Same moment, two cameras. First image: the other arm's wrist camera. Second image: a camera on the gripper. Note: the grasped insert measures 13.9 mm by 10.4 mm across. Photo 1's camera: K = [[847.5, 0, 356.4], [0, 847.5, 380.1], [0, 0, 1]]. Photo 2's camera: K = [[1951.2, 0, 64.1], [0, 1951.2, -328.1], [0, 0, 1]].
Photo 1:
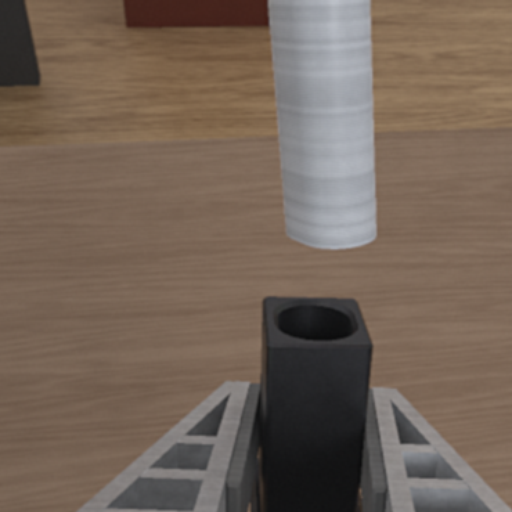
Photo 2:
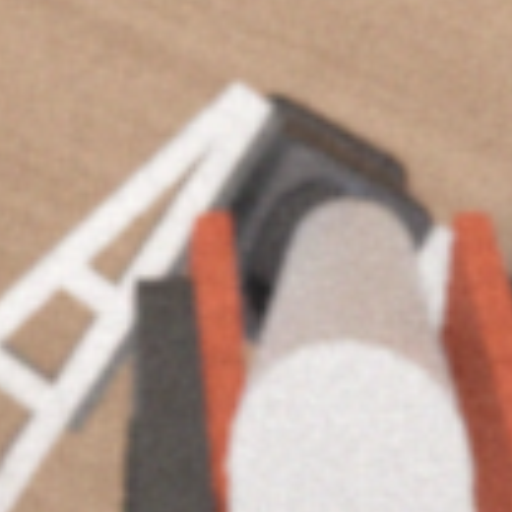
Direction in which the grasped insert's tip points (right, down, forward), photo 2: [0.15, 0.18, 0.97]
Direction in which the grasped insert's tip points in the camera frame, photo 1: [0.04, 0.89, 0.46]
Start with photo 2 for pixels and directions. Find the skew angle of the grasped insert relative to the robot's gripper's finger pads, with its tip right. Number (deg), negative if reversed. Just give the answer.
8.4
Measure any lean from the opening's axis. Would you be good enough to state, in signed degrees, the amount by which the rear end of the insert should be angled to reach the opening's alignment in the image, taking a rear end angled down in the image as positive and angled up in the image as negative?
+3.1°
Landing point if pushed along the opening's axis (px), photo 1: [325, 316]
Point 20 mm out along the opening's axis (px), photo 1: [323, 179]
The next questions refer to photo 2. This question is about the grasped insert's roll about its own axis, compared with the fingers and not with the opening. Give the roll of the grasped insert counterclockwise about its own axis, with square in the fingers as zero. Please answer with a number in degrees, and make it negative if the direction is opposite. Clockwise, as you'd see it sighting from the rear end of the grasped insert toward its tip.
-0.3
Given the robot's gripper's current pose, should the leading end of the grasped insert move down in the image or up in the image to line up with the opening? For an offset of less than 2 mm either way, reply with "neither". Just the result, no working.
neither
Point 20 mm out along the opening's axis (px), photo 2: [338, 307]
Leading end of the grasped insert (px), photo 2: [353, 286]
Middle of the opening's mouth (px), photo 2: [317, 264]
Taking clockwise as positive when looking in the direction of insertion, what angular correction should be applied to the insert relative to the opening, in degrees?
28.8°
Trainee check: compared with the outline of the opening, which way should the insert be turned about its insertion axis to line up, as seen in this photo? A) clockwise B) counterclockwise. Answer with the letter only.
A
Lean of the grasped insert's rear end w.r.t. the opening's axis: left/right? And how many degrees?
5.6° left
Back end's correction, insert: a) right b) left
a
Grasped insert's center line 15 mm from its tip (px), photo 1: [324, 122]
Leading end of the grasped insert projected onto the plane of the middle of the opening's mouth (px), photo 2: [340, 261]
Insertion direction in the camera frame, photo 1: [-0.08, 0.89, 0.44]
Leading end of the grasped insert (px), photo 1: [330, 233]
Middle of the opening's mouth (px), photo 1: [315, 319]
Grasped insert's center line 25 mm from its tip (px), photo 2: [352, 330]
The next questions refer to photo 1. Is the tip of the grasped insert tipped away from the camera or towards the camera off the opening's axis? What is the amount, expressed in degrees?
0.8° away
